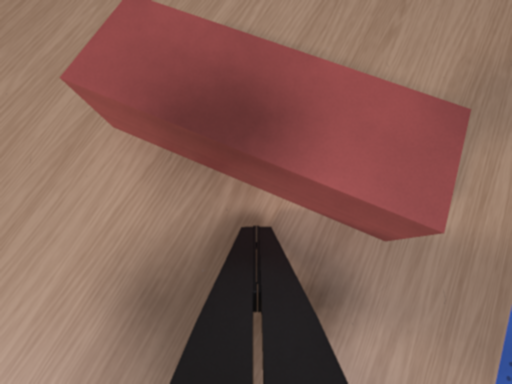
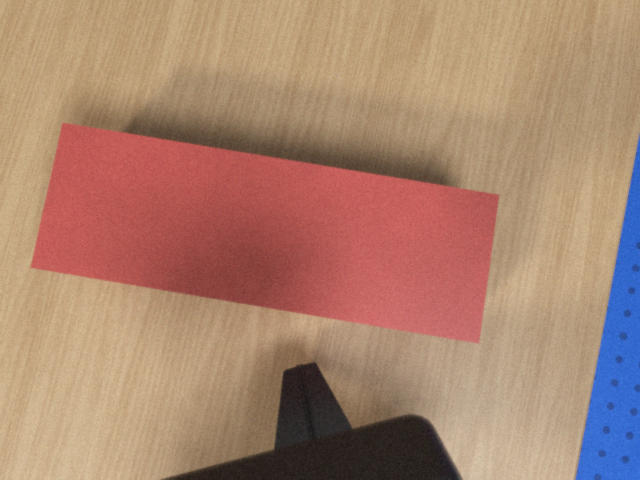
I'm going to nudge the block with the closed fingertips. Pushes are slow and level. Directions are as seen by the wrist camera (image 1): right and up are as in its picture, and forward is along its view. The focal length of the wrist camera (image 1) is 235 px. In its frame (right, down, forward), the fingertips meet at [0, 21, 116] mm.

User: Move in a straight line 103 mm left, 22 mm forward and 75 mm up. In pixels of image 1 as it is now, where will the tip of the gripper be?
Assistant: [80, 99]

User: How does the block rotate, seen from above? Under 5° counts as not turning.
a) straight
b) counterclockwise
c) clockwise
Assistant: a
